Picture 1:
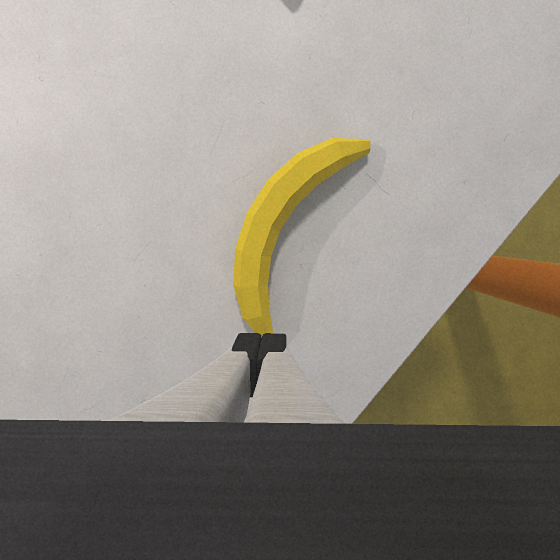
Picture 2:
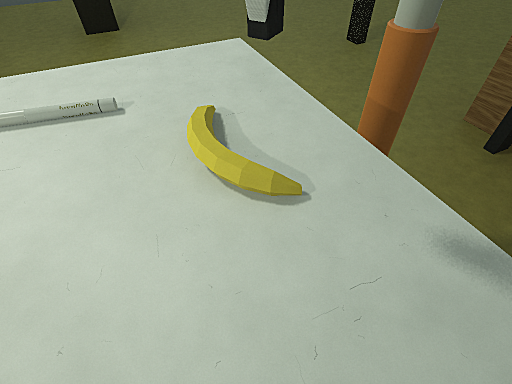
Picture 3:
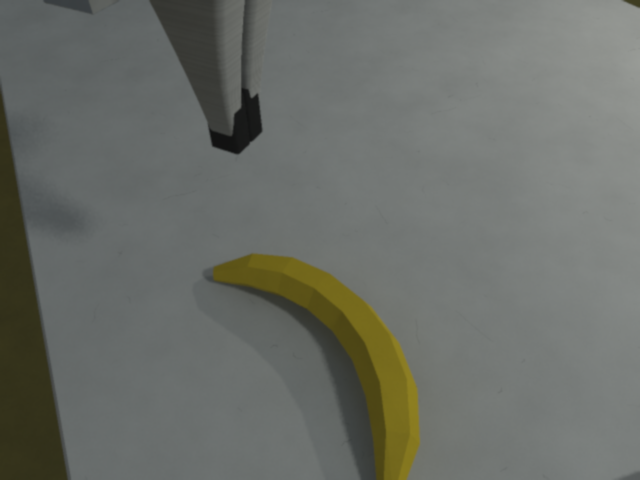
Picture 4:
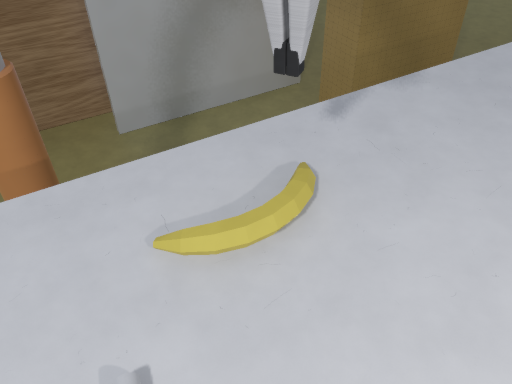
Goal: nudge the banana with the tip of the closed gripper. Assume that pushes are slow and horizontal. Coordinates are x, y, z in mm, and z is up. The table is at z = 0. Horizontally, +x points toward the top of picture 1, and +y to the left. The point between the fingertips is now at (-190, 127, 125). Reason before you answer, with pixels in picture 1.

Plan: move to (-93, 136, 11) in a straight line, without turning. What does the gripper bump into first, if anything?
Path of the gripper's tip: (262, 349) to (260, 169)
Height above the table: 125 mm to 11 mm
After 132 mm, a finger hits the banana at (268, 193).
Answer: The banana
